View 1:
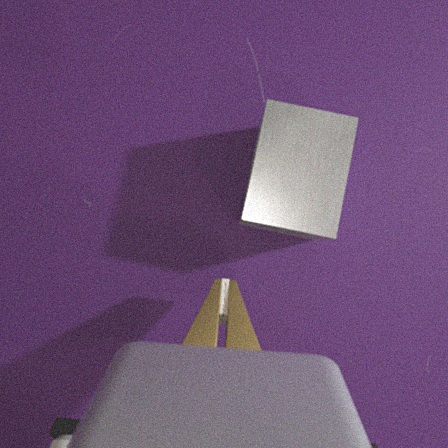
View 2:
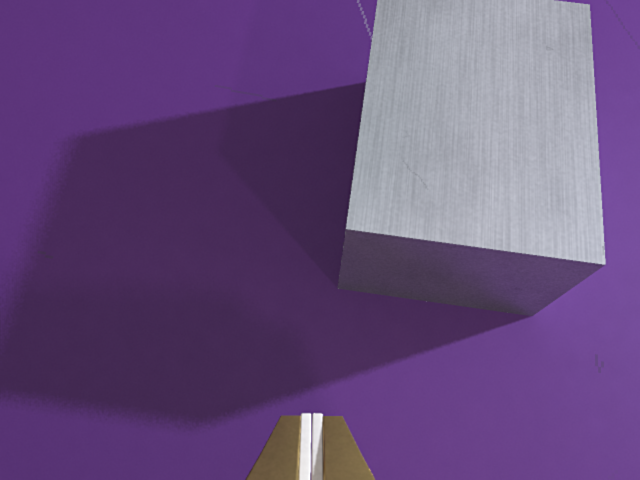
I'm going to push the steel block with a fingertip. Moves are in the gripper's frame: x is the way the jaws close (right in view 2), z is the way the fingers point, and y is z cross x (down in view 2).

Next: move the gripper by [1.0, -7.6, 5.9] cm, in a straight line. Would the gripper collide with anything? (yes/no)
yes
